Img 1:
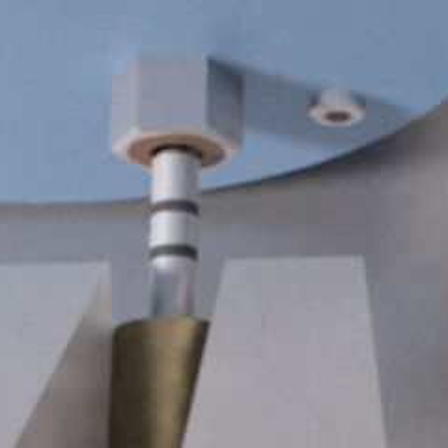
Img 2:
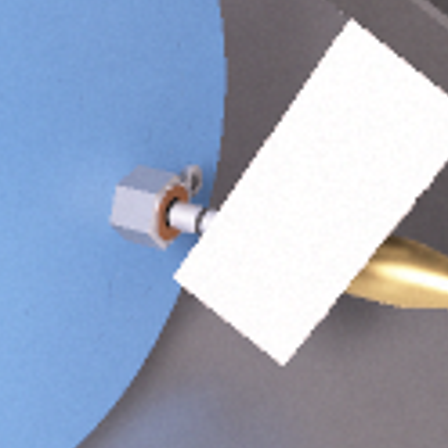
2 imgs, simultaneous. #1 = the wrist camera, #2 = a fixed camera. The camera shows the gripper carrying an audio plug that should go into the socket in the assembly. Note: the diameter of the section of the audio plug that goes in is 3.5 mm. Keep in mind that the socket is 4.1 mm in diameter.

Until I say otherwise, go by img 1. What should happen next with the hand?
It's lined up and straight, so guide it straight in.
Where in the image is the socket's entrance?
(176, 152)
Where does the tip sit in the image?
(176, 155)
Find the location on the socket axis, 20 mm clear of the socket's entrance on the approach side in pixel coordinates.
(170, 410)
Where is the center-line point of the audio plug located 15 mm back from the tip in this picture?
(170, 345)
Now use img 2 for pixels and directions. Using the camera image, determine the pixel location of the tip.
(173, 213)
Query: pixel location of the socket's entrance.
(172, 212)
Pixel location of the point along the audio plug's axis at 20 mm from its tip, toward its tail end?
(310, 248)
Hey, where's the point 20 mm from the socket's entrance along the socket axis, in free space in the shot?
(309, 246)
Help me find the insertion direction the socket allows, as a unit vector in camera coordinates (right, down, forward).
[-0.92, -0.19, 0.34]
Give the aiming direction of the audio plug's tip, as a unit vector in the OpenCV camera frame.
[-0.92, -0.20, 0.34]
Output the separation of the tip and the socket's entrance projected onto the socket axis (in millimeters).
0.2 mm
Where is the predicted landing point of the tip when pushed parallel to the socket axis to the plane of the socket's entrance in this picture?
(172, 213)
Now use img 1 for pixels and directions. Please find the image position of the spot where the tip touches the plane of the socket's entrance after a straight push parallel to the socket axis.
(177, 153)
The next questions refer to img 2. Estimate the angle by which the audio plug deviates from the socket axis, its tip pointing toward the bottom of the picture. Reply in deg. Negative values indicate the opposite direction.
0
